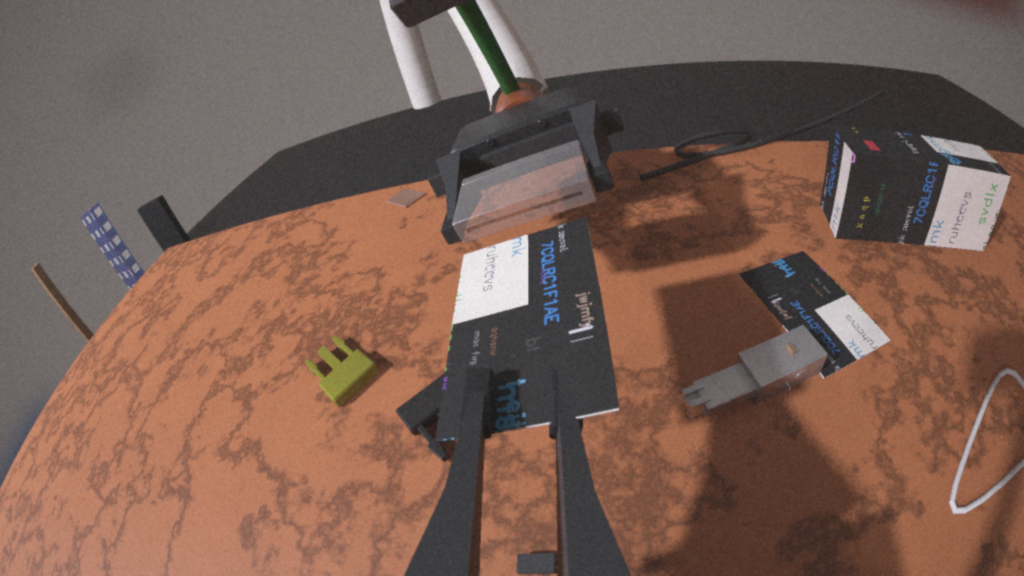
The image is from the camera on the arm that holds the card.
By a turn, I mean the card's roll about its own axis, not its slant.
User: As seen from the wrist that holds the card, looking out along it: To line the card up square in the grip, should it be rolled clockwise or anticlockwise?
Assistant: clockwise
